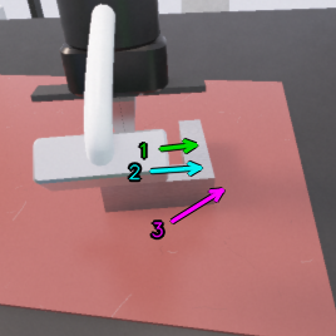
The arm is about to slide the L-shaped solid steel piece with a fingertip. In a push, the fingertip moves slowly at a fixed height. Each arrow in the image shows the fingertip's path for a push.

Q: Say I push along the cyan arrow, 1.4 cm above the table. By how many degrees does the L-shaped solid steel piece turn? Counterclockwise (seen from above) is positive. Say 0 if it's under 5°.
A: 0
